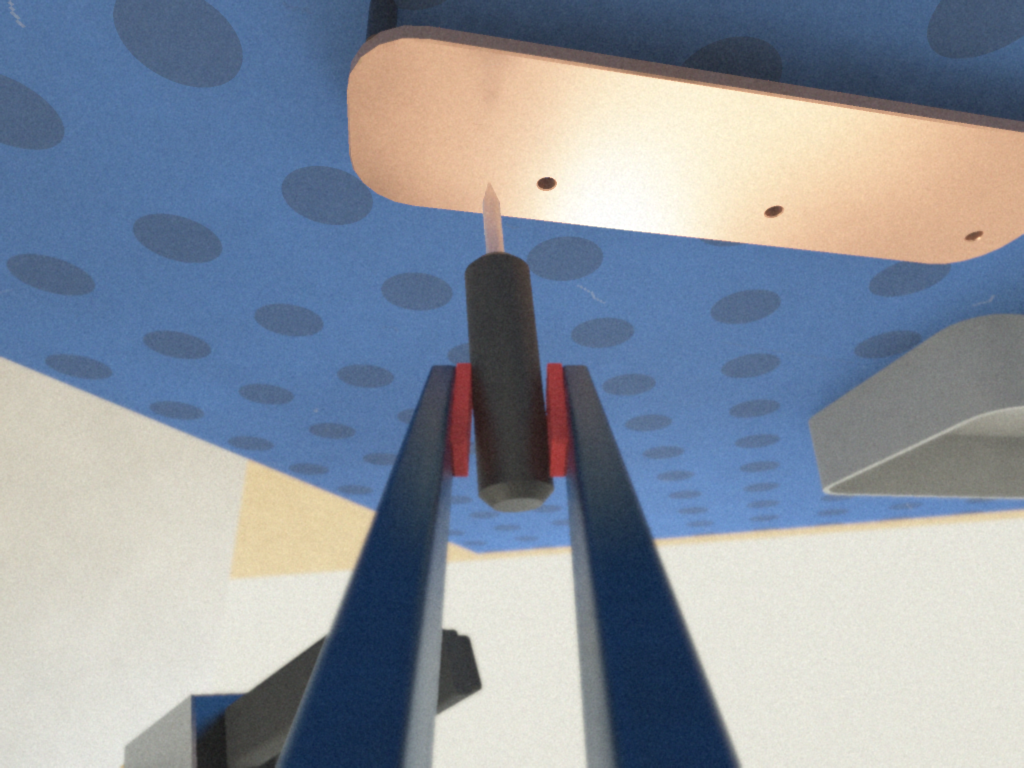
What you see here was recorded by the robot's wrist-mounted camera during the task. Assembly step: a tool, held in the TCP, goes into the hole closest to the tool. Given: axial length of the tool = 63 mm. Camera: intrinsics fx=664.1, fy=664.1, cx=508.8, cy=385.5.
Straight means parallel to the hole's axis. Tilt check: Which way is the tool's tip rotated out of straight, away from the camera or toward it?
The tip is rotated 2° away from the camera.
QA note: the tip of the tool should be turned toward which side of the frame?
Right
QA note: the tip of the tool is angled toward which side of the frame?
Left
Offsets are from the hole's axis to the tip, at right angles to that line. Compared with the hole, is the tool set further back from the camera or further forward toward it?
Further forward
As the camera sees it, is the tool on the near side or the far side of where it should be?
the near side
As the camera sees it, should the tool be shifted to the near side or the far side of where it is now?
the far side
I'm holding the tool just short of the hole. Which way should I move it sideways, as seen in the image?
Right.
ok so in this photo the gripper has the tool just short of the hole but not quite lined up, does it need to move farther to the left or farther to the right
farther to the right
